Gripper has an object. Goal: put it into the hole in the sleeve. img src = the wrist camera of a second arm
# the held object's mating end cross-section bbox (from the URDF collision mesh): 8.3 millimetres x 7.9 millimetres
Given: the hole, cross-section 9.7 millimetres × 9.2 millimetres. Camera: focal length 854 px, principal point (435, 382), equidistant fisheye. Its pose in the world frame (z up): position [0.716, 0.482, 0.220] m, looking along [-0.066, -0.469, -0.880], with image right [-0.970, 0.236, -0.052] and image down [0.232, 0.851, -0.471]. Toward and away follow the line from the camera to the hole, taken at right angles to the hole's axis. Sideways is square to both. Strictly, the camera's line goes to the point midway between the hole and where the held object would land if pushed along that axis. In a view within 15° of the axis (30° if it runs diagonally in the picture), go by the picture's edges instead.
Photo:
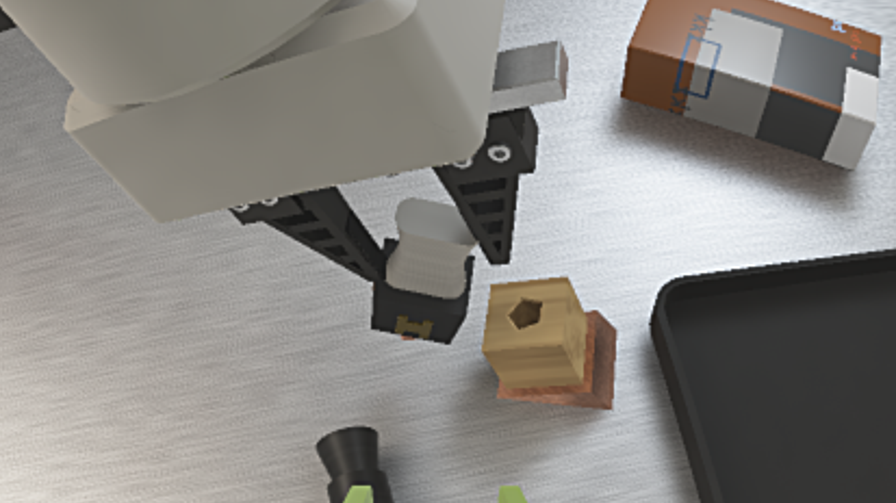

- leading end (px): (409, 329)
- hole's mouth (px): (525, 313)
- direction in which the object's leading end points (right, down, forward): [-0.16, 0.42, 0.89]
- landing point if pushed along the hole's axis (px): (412, 333)
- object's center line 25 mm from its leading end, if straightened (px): (370, 279)

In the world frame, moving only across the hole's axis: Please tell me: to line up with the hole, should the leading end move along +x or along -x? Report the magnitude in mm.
30.2 mm -x

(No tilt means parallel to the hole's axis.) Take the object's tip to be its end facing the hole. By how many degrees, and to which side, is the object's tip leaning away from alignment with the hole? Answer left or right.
25 degrees, left

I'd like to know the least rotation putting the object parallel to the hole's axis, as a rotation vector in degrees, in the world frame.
[13, 30, 0]

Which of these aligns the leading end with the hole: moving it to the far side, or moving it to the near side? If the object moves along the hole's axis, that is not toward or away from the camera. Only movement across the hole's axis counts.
near side

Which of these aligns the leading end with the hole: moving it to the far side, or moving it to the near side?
near side

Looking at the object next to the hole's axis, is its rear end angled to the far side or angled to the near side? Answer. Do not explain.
near side

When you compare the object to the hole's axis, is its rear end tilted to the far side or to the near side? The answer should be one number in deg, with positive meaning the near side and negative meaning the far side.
21
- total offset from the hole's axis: 33.5 mm
